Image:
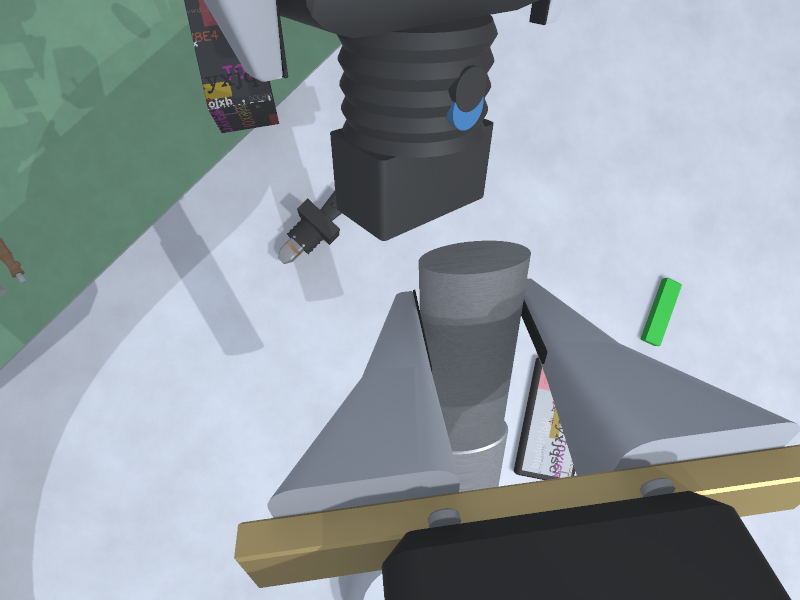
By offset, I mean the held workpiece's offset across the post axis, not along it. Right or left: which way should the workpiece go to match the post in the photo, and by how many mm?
Right, 14.6 mm
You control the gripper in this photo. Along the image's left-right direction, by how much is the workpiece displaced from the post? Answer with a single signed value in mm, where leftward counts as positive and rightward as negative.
+14.6 mm
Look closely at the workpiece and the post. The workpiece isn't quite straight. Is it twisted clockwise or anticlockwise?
anticlockwise
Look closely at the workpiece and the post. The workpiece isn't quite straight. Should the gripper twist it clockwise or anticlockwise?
clockwise
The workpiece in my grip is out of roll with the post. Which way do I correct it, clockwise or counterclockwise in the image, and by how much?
Clockwise, by 33°.
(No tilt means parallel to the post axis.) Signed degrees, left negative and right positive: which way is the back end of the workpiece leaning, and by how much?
+3°
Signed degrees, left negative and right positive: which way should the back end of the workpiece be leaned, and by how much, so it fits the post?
-3°
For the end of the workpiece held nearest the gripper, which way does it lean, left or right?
right
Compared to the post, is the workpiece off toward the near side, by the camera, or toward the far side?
Toward the far side, 10.6 mm.
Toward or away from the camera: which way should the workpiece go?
Toward the camera
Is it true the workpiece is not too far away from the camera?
No
